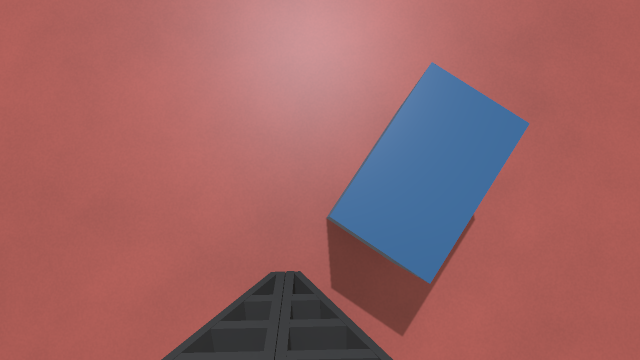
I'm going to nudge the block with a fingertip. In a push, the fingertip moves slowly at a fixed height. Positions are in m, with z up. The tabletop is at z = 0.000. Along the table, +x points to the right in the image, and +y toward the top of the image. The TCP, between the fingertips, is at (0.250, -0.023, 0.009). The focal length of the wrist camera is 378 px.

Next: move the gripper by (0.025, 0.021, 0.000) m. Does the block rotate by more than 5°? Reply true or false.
false

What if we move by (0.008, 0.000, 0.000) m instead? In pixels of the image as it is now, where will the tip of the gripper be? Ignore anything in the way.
(313, 282)

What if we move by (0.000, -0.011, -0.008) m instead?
(288, 312)

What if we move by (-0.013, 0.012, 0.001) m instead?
(240, 241)
